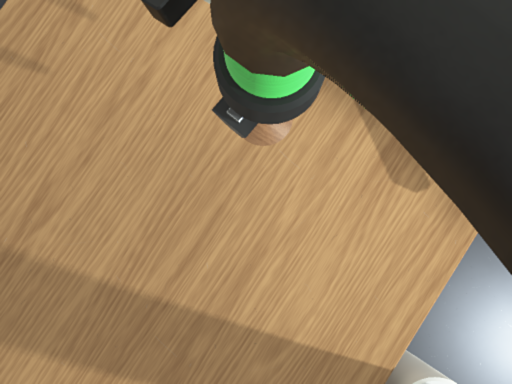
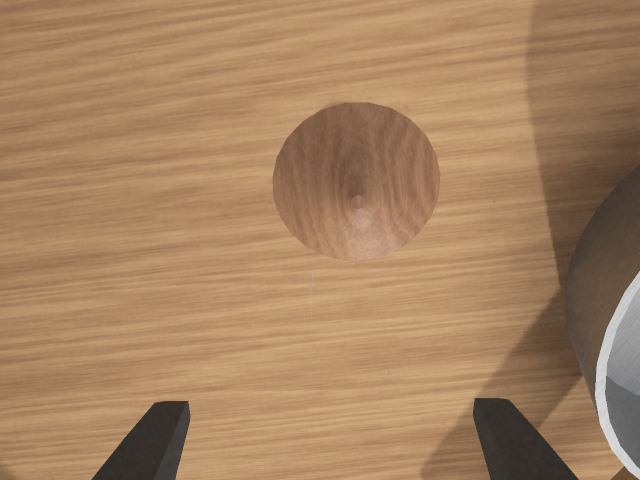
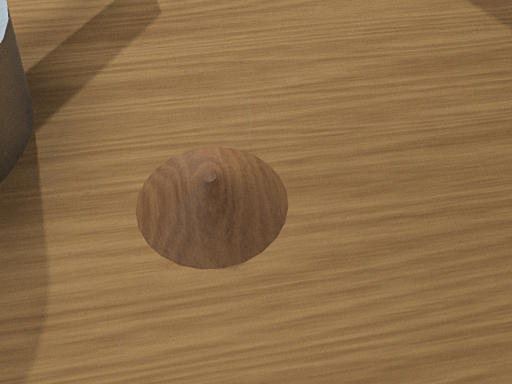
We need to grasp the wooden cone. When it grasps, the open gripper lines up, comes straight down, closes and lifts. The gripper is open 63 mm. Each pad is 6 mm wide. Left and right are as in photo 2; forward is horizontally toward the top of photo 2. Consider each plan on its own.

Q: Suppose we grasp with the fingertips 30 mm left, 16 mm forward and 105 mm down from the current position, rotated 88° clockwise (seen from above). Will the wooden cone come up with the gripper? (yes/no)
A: no

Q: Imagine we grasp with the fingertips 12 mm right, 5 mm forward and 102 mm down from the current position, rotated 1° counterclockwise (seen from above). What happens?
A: It slips out of the fingers as they lift.

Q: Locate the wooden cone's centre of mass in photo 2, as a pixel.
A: (356, 190)
